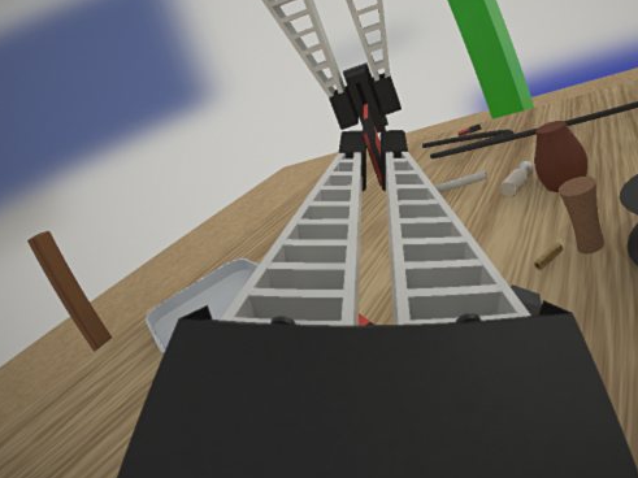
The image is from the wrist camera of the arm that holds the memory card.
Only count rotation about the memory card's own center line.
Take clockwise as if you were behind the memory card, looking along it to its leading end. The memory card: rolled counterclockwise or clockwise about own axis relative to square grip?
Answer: counterclockwise
